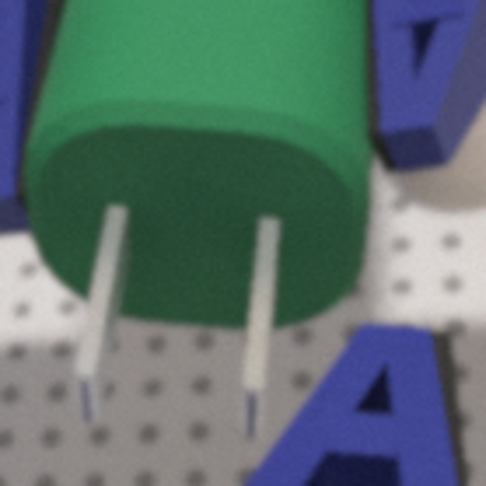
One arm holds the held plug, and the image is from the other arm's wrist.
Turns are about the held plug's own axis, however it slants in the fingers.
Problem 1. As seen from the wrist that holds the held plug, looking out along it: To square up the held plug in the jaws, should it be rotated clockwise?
yes
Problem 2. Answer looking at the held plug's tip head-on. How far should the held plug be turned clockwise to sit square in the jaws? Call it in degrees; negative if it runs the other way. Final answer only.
-19
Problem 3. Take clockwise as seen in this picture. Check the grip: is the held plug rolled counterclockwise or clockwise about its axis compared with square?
clockwise
